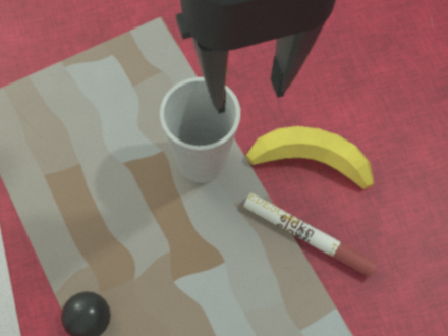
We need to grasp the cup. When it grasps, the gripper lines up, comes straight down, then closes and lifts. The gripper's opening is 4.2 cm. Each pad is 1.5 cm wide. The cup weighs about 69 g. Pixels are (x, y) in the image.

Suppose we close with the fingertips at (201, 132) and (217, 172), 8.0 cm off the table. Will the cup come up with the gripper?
Yes
